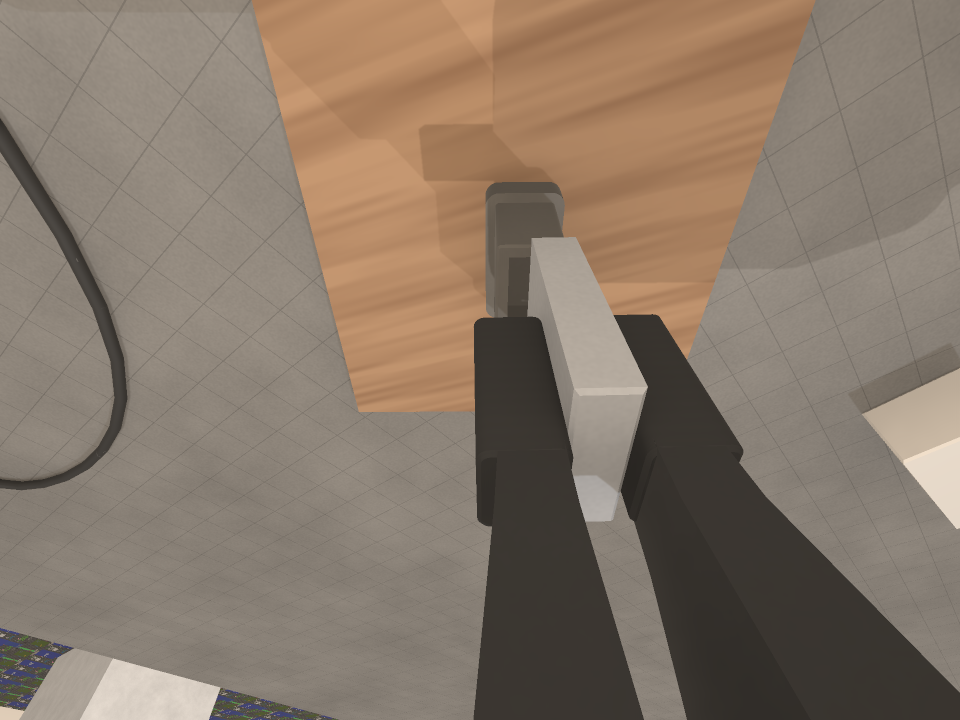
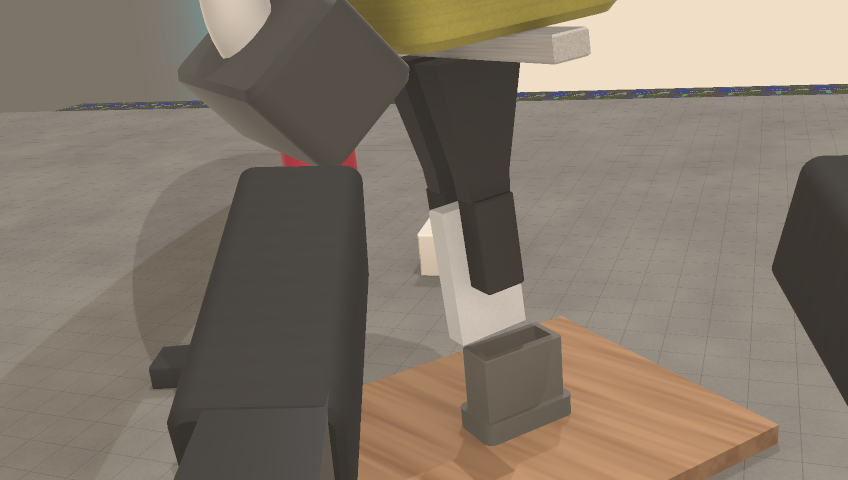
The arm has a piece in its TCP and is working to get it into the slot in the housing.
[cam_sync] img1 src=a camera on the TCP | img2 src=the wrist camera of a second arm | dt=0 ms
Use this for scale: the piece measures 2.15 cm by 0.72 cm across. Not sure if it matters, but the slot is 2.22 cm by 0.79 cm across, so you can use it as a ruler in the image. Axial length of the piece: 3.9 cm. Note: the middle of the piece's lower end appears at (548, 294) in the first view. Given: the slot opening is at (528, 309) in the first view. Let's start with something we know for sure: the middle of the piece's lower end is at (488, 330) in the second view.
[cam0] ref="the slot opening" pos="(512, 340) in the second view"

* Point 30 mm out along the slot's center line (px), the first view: (542, 428)
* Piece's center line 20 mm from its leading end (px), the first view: (567, 362)
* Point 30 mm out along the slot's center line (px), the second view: (506, 242)
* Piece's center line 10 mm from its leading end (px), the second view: (483, 298)
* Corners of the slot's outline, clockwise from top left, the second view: (472, 347), (534, 325), (551, 334), (487, 357)
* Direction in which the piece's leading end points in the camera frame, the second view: [0.16, 0.93, 0.33]
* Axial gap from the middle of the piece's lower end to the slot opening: 4 mm
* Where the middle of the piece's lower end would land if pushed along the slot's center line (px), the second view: (489, 343)
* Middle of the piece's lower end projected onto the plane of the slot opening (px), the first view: (546, 282)
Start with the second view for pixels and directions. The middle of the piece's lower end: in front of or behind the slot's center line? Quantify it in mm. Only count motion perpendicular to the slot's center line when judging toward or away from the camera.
1 mm in front
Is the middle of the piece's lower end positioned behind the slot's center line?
No
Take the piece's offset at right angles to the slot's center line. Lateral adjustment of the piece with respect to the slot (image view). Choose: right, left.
Right
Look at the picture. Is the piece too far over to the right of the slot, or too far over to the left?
left
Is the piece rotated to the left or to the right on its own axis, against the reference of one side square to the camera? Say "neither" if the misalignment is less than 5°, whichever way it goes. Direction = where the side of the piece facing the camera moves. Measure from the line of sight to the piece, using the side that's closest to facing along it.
Right
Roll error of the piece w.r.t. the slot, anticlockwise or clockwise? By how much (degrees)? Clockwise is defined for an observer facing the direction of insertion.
0°
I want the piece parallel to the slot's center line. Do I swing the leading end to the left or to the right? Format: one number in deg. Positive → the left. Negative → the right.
4
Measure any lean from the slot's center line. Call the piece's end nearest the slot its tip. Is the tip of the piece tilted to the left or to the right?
The tip is tilted to the right.
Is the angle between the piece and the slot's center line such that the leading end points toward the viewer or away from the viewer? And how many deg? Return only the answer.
1° away
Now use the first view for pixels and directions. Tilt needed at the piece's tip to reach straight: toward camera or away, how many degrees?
Toward, 3°
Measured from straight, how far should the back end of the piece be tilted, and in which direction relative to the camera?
3°, away from the camera
